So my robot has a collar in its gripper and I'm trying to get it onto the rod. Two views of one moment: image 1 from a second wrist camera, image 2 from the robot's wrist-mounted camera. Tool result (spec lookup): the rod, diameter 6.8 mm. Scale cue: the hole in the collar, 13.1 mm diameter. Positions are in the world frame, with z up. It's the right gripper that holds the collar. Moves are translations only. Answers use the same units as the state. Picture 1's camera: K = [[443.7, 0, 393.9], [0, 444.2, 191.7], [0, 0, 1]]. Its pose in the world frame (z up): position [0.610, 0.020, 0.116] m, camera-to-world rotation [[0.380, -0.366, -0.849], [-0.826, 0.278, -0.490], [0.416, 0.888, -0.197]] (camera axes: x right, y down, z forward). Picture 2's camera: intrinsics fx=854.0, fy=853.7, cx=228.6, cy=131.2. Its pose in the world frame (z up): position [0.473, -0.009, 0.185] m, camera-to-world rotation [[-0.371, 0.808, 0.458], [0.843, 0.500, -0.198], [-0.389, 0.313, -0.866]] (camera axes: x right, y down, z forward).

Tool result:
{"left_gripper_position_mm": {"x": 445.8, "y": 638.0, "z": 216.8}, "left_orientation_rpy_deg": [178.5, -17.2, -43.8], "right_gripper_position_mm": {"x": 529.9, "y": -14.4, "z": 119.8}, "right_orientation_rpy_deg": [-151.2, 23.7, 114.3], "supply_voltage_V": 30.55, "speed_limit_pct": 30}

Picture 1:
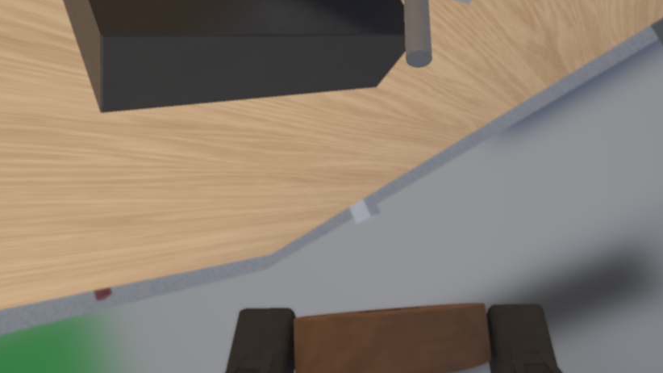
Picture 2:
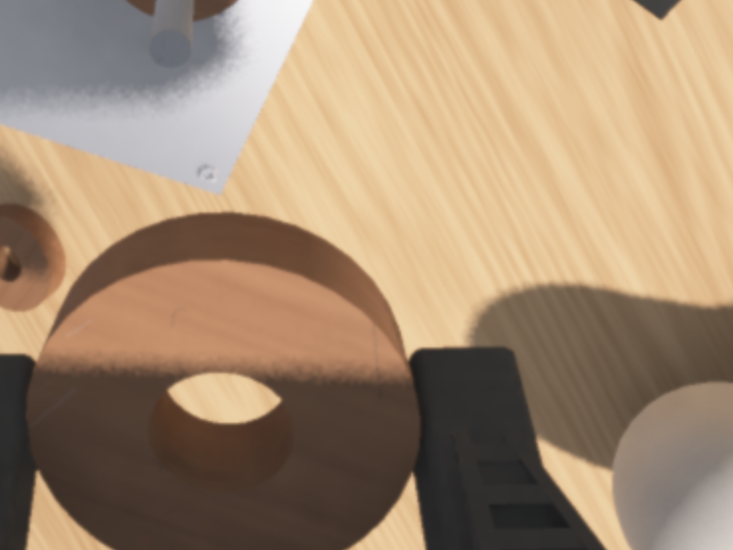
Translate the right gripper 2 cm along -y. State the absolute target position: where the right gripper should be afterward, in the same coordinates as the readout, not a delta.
{"x": 529.9, "y": -34.4, "z": 119.8}
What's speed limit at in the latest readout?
30%
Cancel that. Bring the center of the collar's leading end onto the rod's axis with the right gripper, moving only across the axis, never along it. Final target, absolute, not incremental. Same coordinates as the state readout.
{"x": 527.2, "y": -23.3, "z": 124.1}
